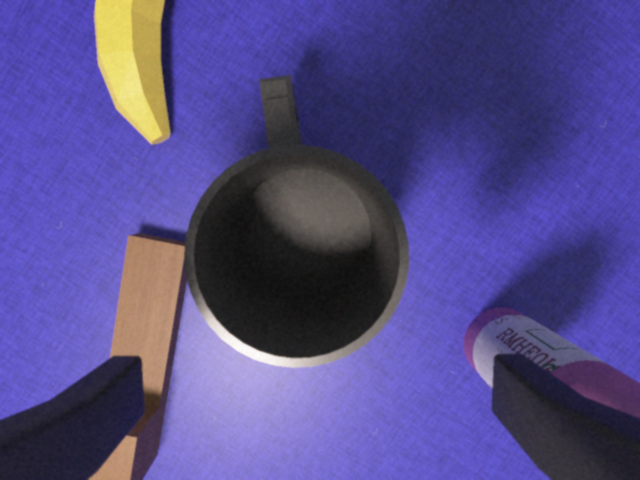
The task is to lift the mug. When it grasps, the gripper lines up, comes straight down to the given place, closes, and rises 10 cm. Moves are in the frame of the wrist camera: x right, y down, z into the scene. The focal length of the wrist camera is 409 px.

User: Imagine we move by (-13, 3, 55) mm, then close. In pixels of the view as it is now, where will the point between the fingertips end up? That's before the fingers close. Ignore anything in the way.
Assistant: (289, 345)

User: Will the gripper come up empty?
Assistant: Yes.

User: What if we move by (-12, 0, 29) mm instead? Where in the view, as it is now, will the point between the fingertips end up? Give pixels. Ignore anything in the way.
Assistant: (286, 357)

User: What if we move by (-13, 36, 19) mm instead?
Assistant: (282, 470)
